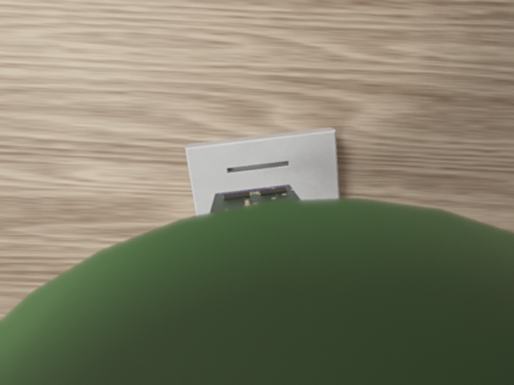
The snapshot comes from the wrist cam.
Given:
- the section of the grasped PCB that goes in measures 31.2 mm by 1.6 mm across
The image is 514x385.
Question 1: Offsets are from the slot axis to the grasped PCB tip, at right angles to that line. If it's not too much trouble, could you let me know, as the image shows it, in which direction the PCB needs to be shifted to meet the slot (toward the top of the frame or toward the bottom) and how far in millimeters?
Toward the top of the frame, 0.8 mm
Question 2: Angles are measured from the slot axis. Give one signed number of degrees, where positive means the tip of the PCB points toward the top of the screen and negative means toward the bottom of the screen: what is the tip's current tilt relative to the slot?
-5
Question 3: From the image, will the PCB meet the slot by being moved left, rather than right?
No
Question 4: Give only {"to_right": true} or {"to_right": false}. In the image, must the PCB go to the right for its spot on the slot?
{"to_right": true}
